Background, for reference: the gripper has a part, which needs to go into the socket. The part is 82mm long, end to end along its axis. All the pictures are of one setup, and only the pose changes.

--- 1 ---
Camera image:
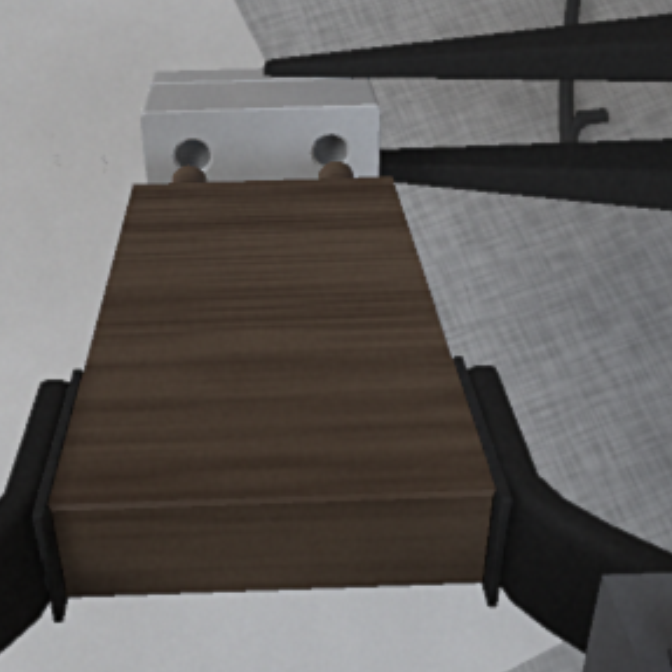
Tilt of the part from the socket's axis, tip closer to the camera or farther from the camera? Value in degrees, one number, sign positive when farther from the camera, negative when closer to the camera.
0

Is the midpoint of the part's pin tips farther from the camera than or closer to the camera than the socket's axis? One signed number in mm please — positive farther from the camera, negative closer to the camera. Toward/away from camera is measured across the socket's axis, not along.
0.0
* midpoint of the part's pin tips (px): [262, 177]
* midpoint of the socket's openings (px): [262, 154]
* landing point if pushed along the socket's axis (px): [262, 154]
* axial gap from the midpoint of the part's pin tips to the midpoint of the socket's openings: 10.1 mm

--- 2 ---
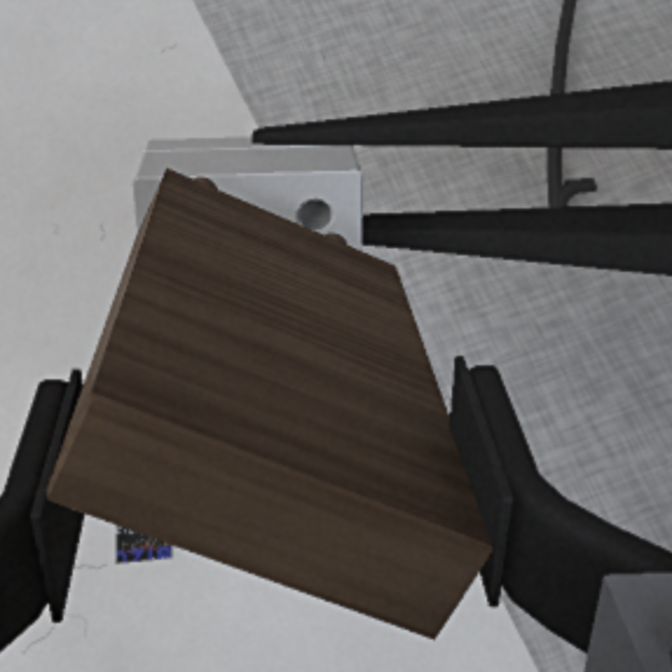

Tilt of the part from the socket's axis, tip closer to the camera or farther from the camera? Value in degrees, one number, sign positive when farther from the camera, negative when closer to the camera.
3

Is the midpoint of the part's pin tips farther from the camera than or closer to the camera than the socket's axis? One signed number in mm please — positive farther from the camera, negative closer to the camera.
-4.9
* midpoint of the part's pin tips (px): [267, 220]
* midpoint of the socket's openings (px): [249, 218]
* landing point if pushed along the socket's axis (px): [266, 195]
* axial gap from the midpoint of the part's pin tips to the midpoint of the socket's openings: 11.9 mm

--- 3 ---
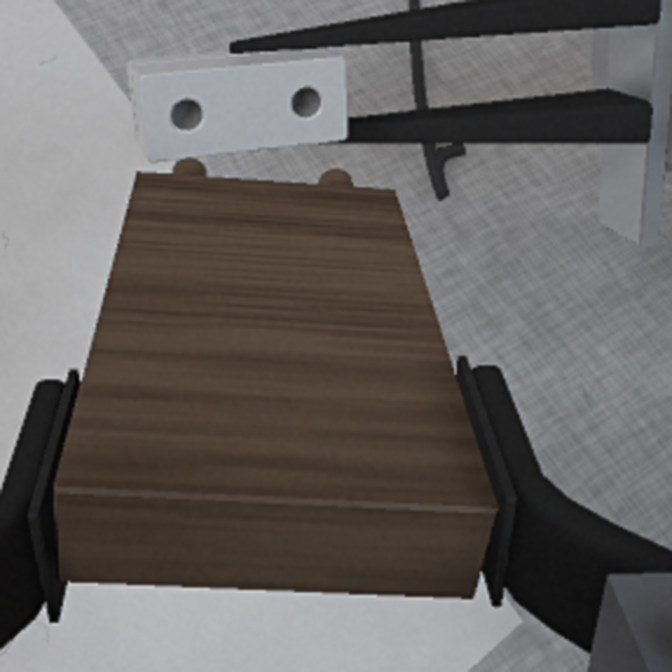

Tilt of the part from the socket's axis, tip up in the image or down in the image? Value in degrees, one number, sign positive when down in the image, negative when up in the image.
-10

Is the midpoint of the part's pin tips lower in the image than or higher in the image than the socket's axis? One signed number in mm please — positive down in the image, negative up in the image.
6.1
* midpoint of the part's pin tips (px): [262, 177]
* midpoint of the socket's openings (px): [248, 109]
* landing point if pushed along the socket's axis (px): [225, 138]
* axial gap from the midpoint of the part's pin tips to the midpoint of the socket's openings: 31.9 mm

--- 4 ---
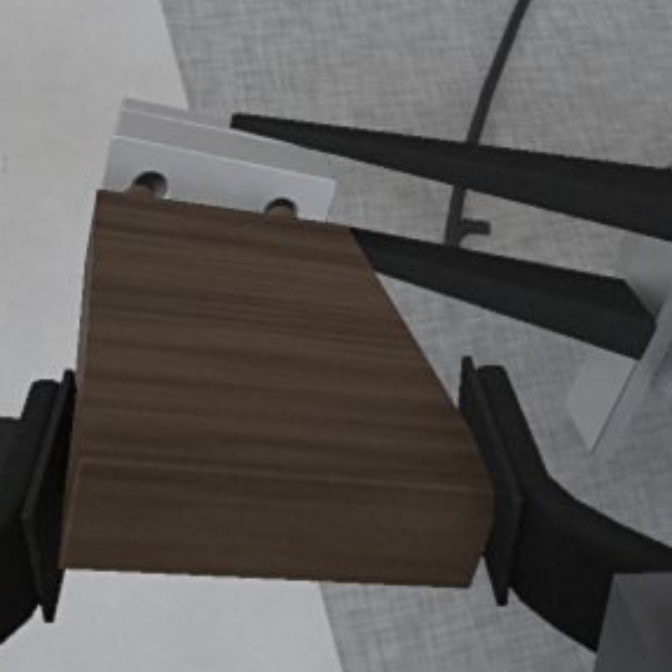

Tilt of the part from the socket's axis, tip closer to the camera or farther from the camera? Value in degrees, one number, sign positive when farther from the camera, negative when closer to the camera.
4

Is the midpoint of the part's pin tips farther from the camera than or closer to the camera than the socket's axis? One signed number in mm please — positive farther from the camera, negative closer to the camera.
-4.0
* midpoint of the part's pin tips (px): [210, 211]
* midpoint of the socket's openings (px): [217, 201]
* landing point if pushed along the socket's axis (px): [209, 184]
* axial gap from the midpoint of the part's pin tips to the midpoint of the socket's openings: 12.0 mm

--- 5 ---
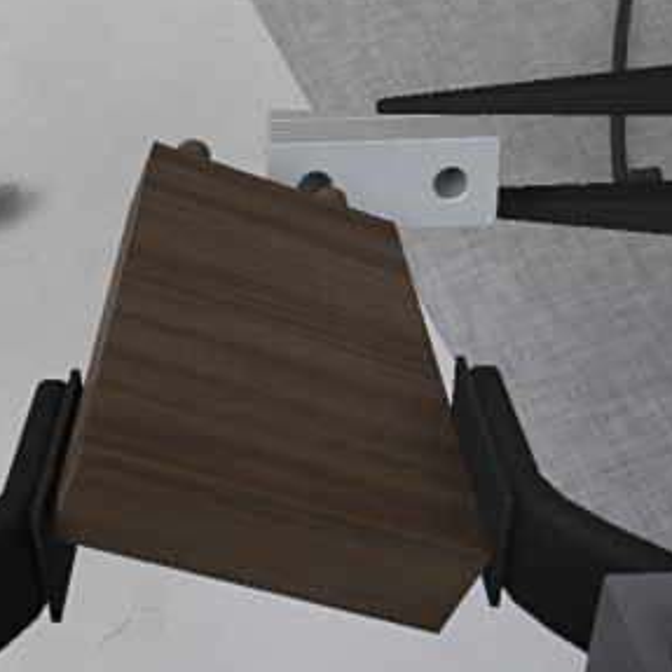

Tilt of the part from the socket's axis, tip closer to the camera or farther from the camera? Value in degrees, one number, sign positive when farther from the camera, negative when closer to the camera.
-5

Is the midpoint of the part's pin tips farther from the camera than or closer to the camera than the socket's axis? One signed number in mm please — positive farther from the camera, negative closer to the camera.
-11.4
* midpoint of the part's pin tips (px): [262, 177]
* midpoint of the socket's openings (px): [383, 186]
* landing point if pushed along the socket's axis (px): [261, 158]
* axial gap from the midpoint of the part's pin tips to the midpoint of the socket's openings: 10.5 mm

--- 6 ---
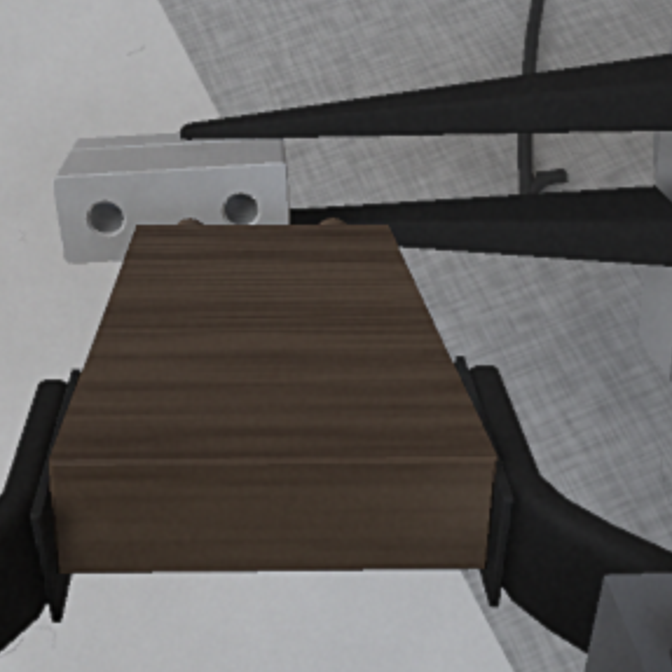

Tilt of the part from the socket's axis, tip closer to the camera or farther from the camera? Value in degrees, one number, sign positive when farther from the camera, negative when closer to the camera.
5
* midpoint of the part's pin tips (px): [261, 233]
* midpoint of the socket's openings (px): [173, 214]
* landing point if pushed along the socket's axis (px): [260, 214]
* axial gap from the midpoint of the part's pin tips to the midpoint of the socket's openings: 9.0 mm

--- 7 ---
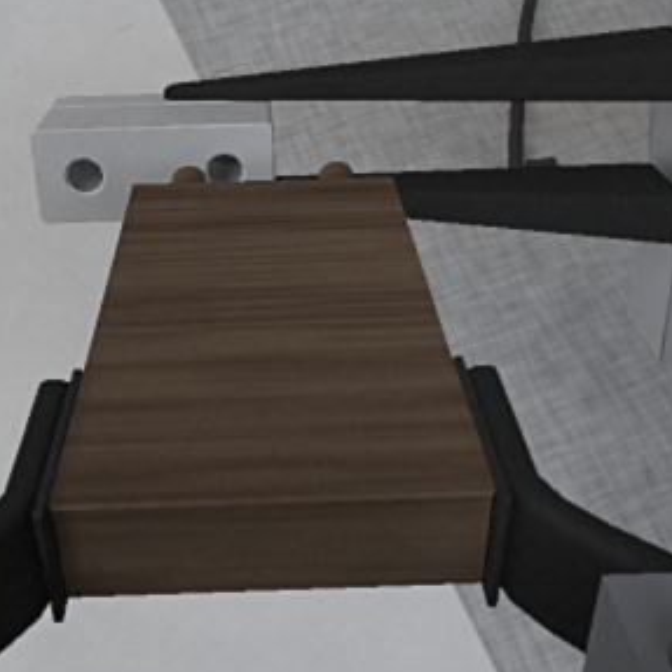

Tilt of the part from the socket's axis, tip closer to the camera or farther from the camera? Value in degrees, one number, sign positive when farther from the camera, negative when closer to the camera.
-5

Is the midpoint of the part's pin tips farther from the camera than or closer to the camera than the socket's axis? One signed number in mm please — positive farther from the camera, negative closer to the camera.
-4.4
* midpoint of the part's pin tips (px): [262, 177]
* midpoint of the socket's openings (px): [154, 174]
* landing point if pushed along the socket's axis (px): [262, 164]
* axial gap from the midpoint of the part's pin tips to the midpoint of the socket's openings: 6.7 mm

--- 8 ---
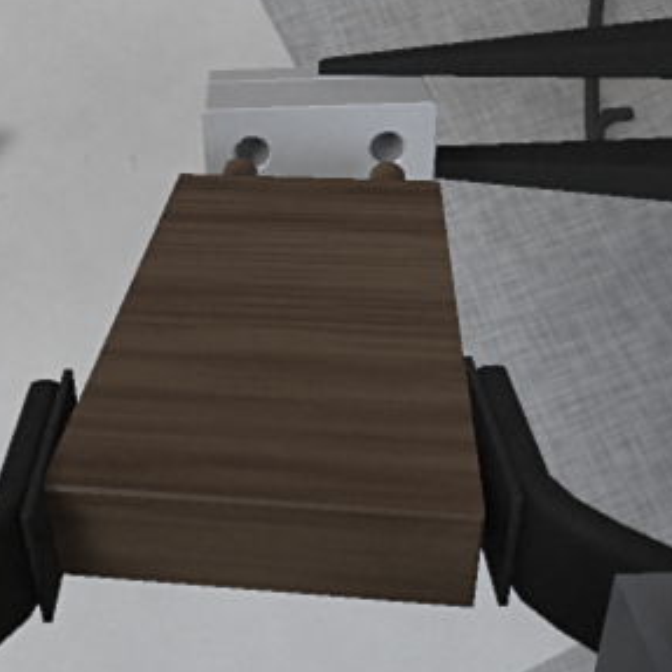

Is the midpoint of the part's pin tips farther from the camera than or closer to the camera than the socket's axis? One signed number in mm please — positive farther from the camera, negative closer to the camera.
-2.0
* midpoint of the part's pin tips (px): [313, 173]
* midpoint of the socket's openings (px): [320, 151]
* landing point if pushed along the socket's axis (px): [309, 143]
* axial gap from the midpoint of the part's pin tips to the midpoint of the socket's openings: 13.3 mm
